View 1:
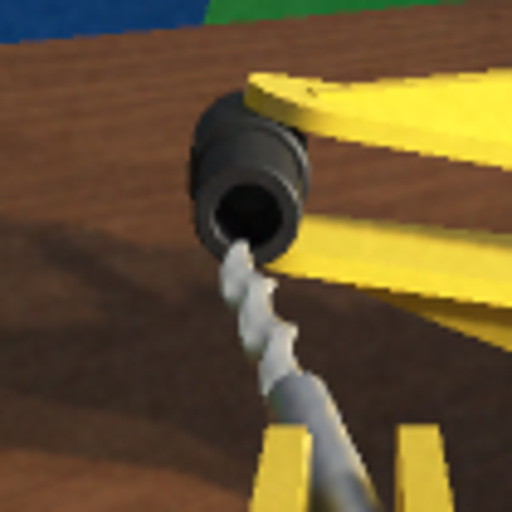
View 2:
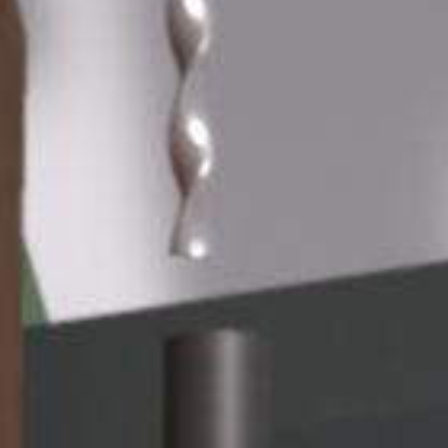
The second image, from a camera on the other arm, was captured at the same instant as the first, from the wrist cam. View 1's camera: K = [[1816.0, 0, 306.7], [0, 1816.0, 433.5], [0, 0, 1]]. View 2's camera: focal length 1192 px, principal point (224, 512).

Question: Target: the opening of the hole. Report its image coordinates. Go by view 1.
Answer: (247, 217)

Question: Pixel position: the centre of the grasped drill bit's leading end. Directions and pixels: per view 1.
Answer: (238, 264)

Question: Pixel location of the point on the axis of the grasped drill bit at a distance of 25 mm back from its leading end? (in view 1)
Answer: (272, 342)

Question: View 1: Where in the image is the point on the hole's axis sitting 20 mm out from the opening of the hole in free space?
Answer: (245, 263)

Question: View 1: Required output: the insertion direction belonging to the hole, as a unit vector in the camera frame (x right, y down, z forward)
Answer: [-0.02, -0.36, 0.93]

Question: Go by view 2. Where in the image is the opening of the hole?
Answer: (215, 338)

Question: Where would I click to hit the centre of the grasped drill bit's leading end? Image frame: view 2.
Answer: (191, 255)

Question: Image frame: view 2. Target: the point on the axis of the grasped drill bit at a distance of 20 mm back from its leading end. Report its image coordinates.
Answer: (190, 90)

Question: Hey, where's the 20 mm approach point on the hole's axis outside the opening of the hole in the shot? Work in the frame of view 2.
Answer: (215, 180)

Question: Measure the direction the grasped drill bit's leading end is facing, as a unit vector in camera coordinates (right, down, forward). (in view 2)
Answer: [0.01, 1.00, 0.09]

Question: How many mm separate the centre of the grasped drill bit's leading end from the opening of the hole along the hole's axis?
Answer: 10.5 mm

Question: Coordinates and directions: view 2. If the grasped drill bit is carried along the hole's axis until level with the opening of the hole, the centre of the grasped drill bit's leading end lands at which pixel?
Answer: (191, 339)

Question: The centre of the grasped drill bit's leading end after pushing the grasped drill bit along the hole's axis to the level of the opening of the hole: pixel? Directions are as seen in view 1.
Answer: (239, 240)

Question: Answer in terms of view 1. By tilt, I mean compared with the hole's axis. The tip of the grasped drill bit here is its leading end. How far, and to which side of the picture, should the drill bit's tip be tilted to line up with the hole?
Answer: 8° to the right

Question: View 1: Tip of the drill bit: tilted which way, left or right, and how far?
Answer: 8° to the left

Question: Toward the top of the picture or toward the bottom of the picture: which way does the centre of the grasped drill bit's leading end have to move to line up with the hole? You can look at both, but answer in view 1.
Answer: Up

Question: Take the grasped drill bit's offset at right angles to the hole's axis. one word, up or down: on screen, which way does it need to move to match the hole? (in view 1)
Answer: up

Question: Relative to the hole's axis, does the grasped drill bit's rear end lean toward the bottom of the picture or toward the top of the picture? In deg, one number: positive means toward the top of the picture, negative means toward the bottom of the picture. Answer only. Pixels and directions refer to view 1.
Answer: -3
